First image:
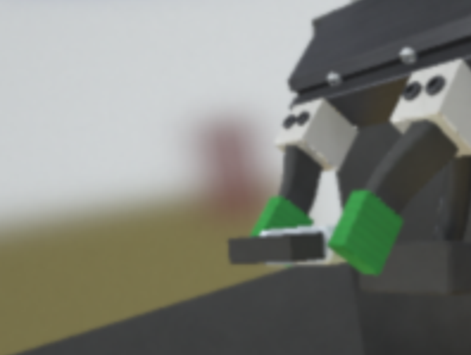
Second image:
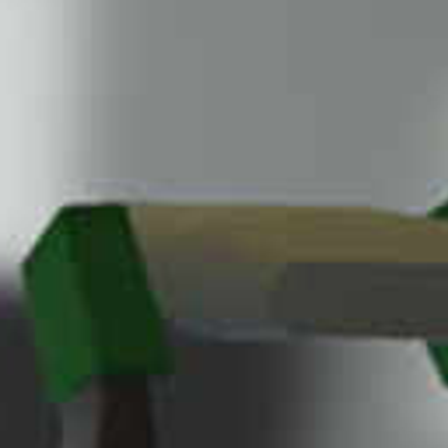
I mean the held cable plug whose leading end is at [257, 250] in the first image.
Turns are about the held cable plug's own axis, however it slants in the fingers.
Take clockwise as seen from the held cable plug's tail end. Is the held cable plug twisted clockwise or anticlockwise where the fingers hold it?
Clockwise
